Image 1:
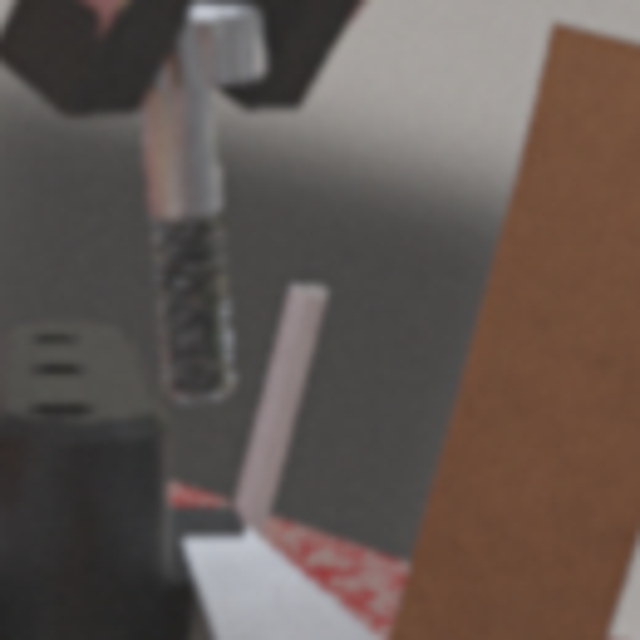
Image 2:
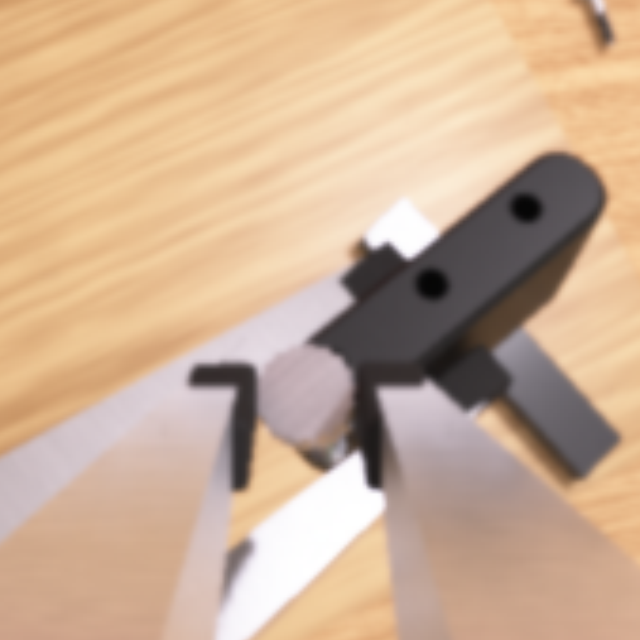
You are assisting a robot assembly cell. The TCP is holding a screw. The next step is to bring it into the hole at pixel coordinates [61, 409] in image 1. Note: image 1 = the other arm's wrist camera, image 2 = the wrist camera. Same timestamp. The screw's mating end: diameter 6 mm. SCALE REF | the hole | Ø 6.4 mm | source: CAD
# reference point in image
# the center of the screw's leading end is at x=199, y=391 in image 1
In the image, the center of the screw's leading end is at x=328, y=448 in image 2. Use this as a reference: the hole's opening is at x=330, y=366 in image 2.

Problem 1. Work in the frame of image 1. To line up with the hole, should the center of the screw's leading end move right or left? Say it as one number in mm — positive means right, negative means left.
-12.0

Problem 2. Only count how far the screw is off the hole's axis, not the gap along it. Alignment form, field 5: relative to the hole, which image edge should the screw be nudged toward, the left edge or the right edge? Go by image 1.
Left edge

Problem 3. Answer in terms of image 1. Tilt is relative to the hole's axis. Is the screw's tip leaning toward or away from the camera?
It's leaning away from the camera.

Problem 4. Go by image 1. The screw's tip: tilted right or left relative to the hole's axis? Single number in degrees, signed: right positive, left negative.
5

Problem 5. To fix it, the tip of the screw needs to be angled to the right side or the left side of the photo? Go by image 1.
It needs to be angled to the left side.

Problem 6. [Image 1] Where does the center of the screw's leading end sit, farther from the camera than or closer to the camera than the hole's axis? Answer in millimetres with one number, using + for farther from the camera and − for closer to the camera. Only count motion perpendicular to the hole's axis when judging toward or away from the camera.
-9.7

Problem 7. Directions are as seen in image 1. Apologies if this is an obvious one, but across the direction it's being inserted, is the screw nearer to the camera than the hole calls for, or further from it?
nearer
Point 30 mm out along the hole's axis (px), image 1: x=61, y=76
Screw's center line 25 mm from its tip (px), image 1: x=175, y=94
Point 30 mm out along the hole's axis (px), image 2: x=339, y=301
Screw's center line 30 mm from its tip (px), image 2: x=305, y=395
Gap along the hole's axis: 3.5 mm
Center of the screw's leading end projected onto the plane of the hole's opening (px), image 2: x=327, y=453
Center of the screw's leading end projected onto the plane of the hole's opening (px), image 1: x=198, y=431
